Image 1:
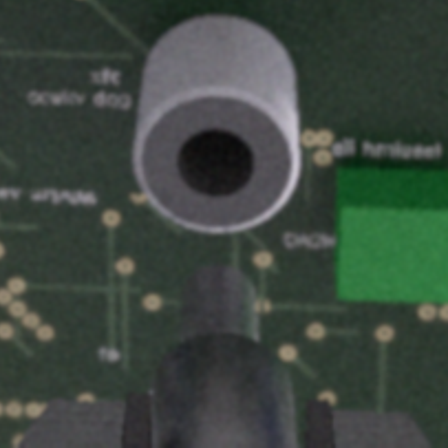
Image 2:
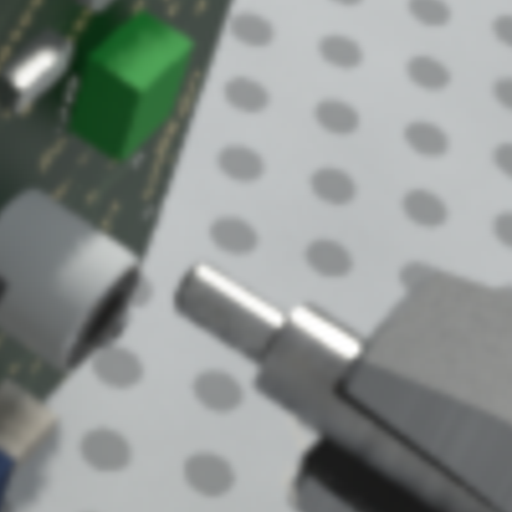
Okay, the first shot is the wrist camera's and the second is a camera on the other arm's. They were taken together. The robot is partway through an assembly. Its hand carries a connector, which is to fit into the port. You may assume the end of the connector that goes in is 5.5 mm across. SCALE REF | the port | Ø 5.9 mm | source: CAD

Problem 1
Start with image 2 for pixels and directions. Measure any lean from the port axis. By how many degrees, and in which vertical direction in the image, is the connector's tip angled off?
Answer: 2° down

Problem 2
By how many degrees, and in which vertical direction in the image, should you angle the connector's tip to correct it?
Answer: 2° up

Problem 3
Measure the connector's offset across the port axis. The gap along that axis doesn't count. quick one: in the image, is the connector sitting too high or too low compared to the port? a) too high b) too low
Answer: a

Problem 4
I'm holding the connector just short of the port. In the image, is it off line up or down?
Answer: up

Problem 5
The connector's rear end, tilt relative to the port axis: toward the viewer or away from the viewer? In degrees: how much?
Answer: Toward, 1°

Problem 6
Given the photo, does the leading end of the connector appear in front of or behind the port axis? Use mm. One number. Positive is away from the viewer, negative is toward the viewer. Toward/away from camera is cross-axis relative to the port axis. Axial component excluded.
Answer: 5.3

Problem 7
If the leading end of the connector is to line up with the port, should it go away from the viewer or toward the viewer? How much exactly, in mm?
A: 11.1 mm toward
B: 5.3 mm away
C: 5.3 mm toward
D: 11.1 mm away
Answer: C

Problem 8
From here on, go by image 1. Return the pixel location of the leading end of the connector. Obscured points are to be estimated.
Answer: (218, 288)

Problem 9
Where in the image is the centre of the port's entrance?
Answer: (215, 162)

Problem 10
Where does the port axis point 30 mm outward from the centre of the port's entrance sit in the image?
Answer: (204, 446)

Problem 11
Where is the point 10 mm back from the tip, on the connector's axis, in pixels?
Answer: (220, 380)

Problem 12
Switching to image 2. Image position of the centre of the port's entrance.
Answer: (103, 317)

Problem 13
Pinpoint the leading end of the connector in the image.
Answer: (184, 282)

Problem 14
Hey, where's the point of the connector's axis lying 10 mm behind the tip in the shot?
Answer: (273, 340)

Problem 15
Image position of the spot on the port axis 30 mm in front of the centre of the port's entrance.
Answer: (368, 508)

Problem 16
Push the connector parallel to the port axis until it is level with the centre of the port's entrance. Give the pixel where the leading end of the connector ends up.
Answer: (156, 263)

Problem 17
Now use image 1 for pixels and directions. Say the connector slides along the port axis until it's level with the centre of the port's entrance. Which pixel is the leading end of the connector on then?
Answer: (219, 262)

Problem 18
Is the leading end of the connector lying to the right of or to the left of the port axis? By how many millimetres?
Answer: Right, 0.5 mm
